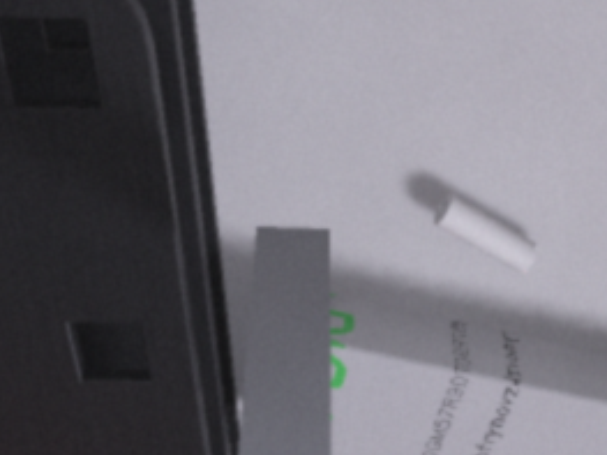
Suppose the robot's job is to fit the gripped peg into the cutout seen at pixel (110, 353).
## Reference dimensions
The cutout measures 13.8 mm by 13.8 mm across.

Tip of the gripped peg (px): (293, 258)
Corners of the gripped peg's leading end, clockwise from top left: (256, 226), (330, 228), (328, 289), (258, 287)
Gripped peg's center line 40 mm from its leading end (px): (287, 412)
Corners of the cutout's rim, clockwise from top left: (67, 323), (140, 324), (150, 381), (81, 380)
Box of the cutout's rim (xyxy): [67, 323, 150, 381]
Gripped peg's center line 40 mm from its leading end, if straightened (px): (277, 402)
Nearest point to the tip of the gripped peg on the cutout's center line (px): (107, 362)
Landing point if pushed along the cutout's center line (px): (294, 249)
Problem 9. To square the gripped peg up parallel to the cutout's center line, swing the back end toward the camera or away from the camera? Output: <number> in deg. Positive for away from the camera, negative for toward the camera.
-2
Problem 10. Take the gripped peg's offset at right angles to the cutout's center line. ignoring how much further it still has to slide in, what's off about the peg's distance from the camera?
it's too close
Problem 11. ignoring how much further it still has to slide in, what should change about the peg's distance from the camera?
make it farther
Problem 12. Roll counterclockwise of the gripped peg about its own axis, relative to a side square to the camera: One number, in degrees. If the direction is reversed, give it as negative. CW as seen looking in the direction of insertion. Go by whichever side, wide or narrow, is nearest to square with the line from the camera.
2
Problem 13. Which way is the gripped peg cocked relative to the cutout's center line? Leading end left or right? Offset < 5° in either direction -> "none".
none
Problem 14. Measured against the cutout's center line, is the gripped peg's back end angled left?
No
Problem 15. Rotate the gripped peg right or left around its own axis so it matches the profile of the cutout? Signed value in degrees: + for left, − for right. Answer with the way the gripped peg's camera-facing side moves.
3
